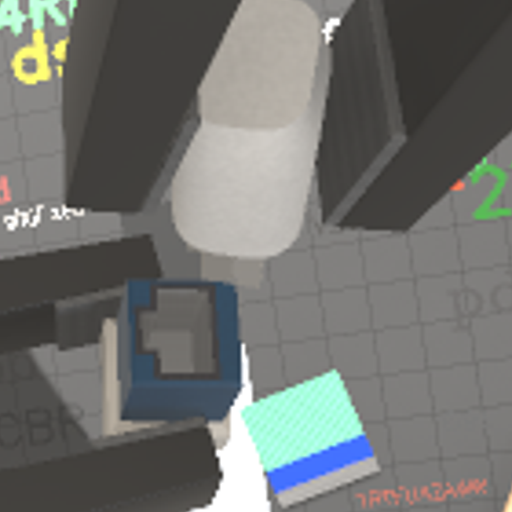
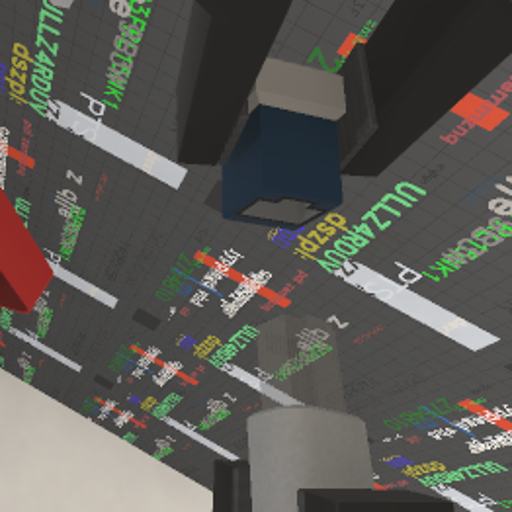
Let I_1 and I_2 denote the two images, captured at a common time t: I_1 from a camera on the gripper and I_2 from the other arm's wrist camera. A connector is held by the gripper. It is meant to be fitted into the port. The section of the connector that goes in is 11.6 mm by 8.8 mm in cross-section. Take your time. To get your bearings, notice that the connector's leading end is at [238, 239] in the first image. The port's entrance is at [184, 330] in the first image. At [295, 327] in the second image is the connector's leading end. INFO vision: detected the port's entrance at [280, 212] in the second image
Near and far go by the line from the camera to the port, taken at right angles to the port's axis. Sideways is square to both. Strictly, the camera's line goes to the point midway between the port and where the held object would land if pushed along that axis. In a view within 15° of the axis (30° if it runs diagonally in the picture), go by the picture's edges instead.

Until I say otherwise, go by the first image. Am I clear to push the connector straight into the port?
Not yet. Tilt the connector's rear end 7° right and 6° farther from the camera, pivoting on its tip. Roll it 13° counterclockwise, as seen from its rear end. Move the connector 1.7 mm left and 5.3 mm closer to the camera. Then slide it straight in.
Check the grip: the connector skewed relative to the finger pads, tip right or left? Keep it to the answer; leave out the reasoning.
right
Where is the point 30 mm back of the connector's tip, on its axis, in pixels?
[248, 113]
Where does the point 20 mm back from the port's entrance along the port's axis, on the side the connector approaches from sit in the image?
[210, 267]
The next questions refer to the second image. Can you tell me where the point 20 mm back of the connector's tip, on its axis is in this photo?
[308, 451]
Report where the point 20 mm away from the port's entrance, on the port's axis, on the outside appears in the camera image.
[285, 327]
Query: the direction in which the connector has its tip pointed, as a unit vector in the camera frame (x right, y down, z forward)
[0.05, -0.86, 0.51]
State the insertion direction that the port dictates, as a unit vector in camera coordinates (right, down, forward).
[0.05, -0.93, 0.37]
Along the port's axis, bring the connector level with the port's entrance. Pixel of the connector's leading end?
[289, 223]
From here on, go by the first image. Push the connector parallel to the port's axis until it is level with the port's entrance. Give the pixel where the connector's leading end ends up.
[210, 302]
